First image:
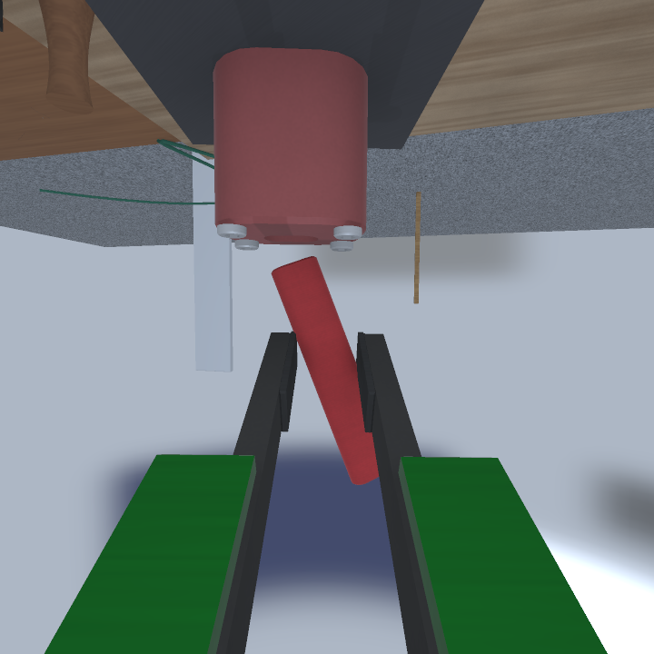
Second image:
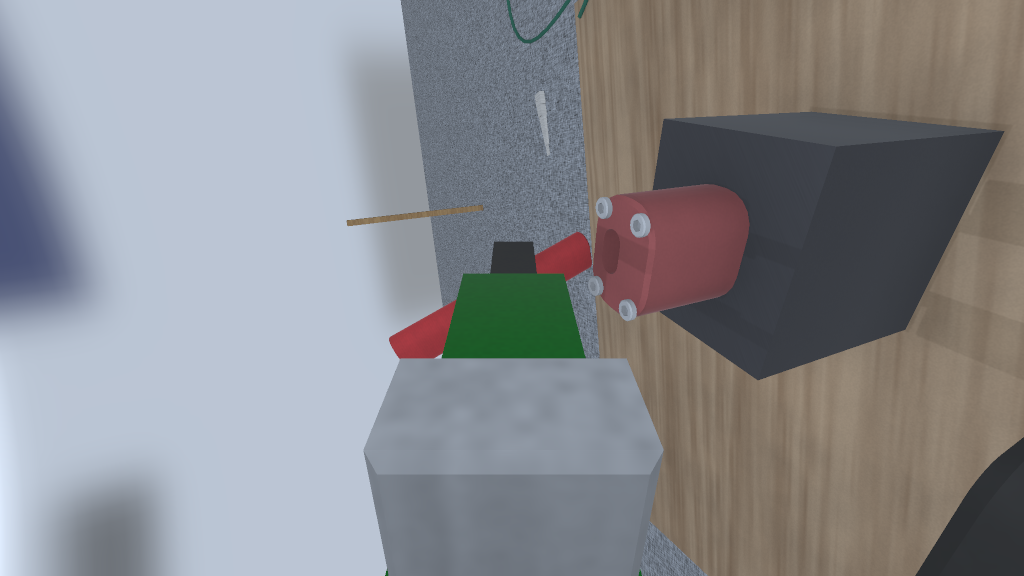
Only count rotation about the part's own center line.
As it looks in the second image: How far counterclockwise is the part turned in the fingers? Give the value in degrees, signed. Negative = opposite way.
-14
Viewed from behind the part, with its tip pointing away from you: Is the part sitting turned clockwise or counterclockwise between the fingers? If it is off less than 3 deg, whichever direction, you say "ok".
clockwise
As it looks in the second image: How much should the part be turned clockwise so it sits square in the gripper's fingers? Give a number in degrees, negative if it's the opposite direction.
-14
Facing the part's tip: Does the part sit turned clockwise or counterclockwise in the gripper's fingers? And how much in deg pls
counterclockwise, 14 deg
